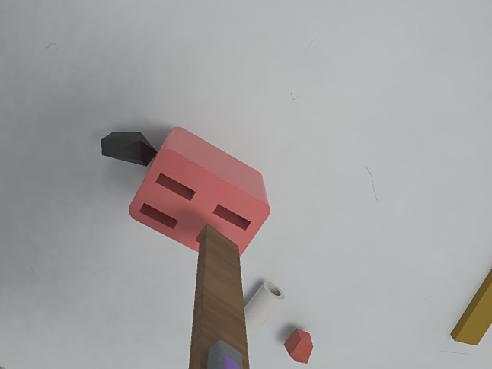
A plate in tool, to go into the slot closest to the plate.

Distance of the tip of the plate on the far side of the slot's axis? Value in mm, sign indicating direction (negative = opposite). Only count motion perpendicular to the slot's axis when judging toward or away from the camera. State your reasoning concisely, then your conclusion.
Leading end at (219,238), slot at (231,217)
Gap along the axis ≈ 18.8 mm
Pushed straight in, it lands at (220,221)
Its miss has a component of 3.7 px to the far side
Scale that way ≈ 1.84 px/mm
Offset = 3.7 / 1.84 = 2.0 mm
So: +2.0
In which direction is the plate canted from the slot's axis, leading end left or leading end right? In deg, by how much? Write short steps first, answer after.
Leading end at (219,238)
50 mm back along its center line: (220,305)
If it were straight, that would be at (217,304)
The difference has a component of 3.1 px right
At about 2.87 px/mm, that's 3.1 / 2.87 = 1.1 mm
Its back end leans asin(1.1 / 50) = 1° that way, so its leading end points left
So: 1 degree left
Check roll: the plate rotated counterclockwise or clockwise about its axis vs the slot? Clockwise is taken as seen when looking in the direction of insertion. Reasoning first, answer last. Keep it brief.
Across its leading end, its midline runs from (203,226) to (235,249)
Matched to the slot, that would run from (201,229) to (237,247)
So it's rolled about 10° clockwise
So: Clockwise
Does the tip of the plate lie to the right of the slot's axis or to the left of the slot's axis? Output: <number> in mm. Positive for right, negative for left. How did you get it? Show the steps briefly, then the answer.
Leading end at (219,238), slot at (231,217)
Gap along the axis ≈ 18.8 mm
Pushed straight in, it lands at (220,221)
Its miss has a component of 11.5 px left
Scale that way ≈ 2.03 px/mm
Offset = 11.5 / 2.03 = 5.7 mm
So: -5.7
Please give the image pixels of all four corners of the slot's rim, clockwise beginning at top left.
(218,203), (251,222), (245,230), (212,212)
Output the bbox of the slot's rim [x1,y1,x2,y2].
[212, 203, 251, 230]
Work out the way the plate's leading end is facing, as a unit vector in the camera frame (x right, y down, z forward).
[-0.02, -0.44, 0.90]
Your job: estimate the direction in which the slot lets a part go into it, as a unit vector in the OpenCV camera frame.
[0.00, -0.43, 0.90]
